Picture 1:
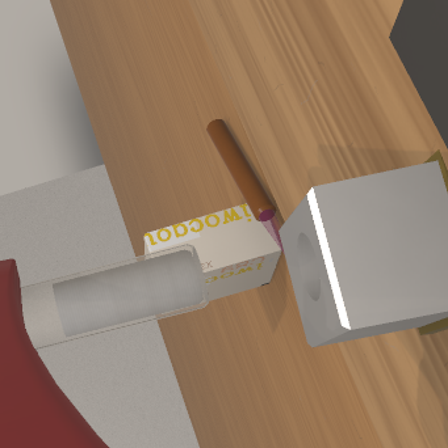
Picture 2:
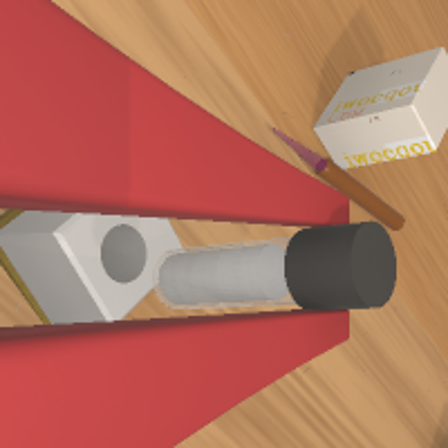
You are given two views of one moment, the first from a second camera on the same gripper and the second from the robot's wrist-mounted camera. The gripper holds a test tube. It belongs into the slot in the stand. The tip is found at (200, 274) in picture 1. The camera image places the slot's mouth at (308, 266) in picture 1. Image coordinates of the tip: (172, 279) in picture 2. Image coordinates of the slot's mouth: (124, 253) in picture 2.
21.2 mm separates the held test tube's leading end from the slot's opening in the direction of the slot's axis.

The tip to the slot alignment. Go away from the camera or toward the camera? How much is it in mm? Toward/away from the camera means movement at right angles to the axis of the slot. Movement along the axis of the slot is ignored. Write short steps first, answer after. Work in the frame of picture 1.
Picture 1: tip at (200, 274), slot at (308, 266)
Picture 2: tip at (172, 279), slot at (124, 253)
Let g be the gap along the axis, d the offset away from picture 1's camera, and s the offset downward in picture 1
s ≈ -2.6 mm
In picture 1 it looks 18.7 mm out along the axis: 0.97 g + 0.25 d = 18.7
In picture 2 it looks 9.6 mm out along the axis: 0.65 g + 0.69 d - 0.33 s = 9.6
Solving: g = 21.1 mm, d = -7.3 mm
=> away, 7.3 mm
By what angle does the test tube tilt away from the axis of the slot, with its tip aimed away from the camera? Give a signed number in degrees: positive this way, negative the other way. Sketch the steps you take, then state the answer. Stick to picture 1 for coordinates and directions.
If it were straight, the test tube would be seen about 82° from end-on
It's seen about 84° from end-on
Its tail end leans 84 - 82 = 2° away from the camera, so its tip points toward the camera
=> -2
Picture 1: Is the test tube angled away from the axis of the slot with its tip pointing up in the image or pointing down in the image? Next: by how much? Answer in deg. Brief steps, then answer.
Tip at (200, 274)
30 mm back along its center line: (44, 314)
If it were straight, that would be at (42, 306)
The difference has a component of 8.2 px down in the image
At about 5.25 px/mm, that's 8.2 / 5.25 = 1.6 mm
Its tail end leans asin(1.6 / 30) = 3° that way, so its tip points up in the image
=> up, 3°
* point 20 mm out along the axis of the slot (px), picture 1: (204, 287)
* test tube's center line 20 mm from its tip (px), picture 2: (246, 274)
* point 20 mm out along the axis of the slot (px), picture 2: (186, 252)
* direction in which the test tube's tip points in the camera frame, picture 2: [-0.80, 0.06, 0.60]
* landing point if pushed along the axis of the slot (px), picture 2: (106, 278)
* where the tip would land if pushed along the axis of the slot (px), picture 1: (315, 251)
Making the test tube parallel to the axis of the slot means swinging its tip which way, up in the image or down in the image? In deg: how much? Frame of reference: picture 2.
up, 4°
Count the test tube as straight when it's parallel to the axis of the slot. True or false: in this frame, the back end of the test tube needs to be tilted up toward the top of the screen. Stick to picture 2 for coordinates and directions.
False
